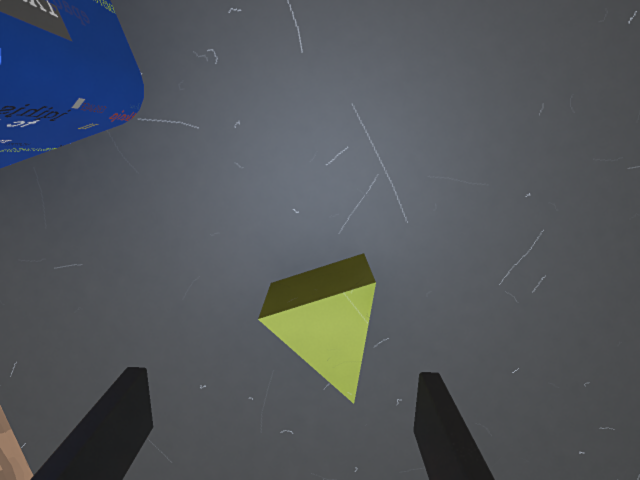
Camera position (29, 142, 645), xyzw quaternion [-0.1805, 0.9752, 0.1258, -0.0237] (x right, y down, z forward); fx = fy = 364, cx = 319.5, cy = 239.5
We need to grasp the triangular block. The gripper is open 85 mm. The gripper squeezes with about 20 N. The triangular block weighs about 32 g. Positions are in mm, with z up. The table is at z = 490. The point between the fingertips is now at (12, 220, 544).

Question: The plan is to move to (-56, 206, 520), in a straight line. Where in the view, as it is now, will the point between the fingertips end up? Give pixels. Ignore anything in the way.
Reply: (462, 381)

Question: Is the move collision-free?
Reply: No

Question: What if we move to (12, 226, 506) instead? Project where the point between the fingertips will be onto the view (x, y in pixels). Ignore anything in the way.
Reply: (287, 351)

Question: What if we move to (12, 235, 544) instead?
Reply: (268, 434)

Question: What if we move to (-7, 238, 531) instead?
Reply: (317, 428)

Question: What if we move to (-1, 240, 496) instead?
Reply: (305, 371)
